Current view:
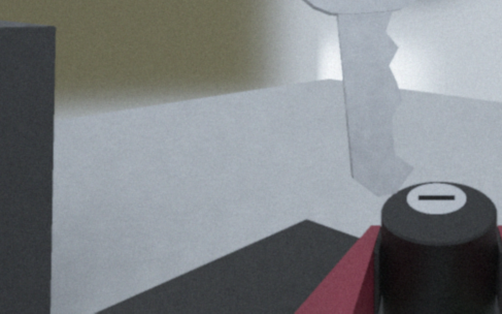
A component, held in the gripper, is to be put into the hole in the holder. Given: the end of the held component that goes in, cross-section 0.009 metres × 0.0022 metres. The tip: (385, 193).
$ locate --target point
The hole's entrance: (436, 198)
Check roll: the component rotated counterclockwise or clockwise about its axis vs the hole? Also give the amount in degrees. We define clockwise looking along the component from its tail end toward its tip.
Counterclockwise, 19°
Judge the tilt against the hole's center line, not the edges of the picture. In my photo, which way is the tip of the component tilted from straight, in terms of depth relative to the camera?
Toward the camera
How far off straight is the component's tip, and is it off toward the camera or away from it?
15°, toward the camera
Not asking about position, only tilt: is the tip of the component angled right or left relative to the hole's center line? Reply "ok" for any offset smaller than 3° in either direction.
Right
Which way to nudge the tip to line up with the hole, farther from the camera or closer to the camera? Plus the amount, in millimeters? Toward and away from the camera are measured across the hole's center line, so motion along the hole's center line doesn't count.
Farther, 52.8 mm
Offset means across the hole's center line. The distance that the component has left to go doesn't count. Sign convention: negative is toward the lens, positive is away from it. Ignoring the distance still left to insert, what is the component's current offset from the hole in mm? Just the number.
-52.8
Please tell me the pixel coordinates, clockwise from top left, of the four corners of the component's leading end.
(374, 193), (392, 190), (396, 193), (377, 196)
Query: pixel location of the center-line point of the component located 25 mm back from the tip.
(368, 21)
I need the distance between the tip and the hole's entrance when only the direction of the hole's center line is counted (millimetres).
30.0 mm
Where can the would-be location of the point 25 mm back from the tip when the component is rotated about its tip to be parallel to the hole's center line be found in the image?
(382, 22)
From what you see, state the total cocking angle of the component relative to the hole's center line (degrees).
16°
